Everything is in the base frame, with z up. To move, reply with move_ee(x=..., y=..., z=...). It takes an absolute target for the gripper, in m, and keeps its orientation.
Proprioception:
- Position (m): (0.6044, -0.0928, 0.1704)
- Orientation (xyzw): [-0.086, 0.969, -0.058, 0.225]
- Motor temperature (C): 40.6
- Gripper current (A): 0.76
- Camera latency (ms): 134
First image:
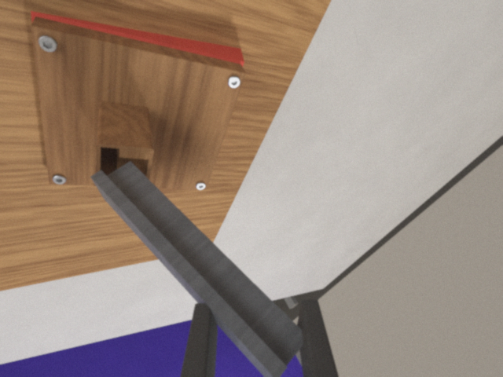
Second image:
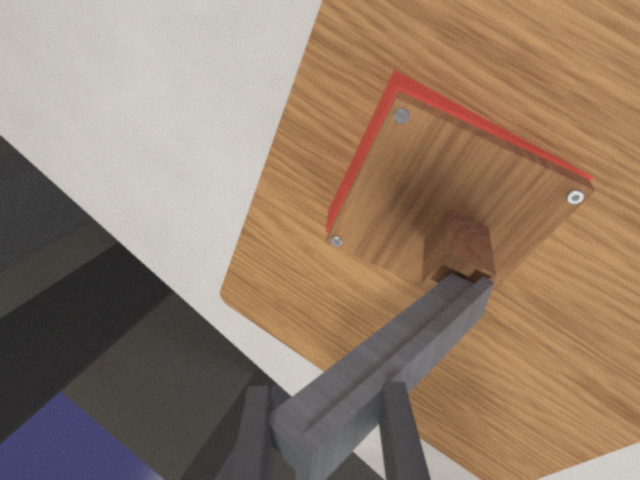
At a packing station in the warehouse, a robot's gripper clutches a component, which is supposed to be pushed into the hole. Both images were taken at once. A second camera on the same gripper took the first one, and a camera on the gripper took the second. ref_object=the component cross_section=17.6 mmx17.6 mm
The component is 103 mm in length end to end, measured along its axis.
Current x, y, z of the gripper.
(0.6044, -0.0928, 0.1704)
